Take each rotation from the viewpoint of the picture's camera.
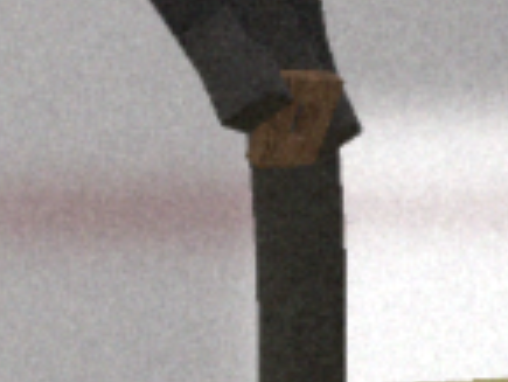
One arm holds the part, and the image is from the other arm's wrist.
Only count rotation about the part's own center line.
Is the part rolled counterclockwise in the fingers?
Yes
